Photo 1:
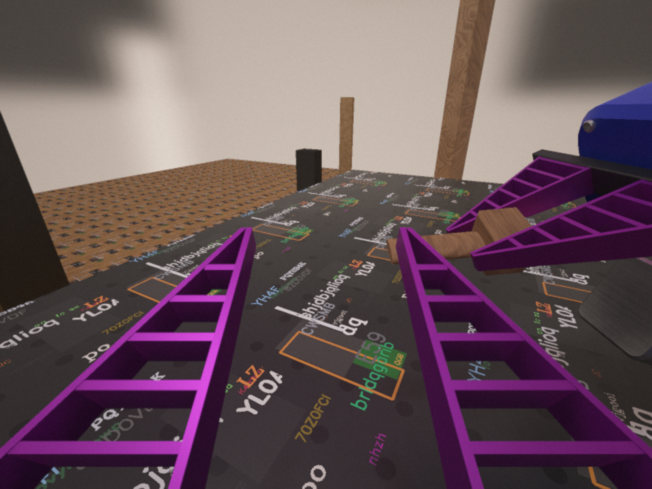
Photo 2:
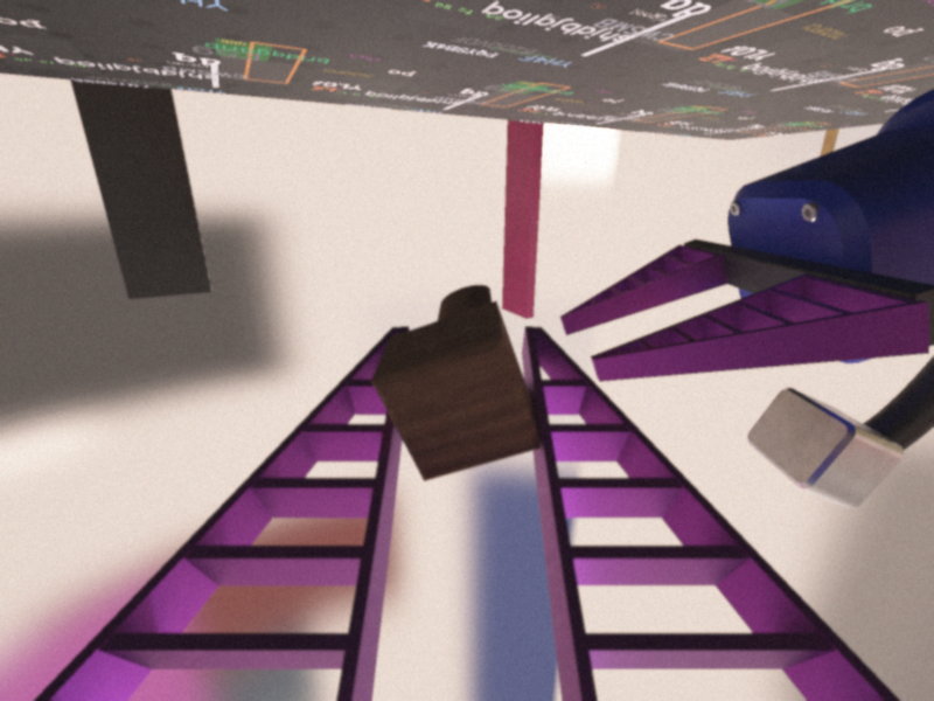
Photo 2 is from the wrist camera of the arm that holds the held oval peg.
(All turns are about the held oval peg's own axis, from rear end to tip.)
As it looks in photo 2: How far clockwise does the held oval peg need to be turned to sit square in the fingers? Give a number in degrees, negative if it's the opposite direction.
20
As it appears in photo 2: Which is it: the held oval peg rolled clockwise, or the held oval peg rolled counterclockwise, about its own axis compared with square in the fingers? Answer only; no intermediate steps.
counterclockwise
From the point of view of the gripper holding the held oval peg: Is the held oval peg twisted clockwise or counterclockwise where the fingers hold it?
counterclockwise
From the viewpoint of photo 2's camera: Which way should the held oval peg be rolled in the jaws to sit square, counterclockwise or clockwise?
clockwise
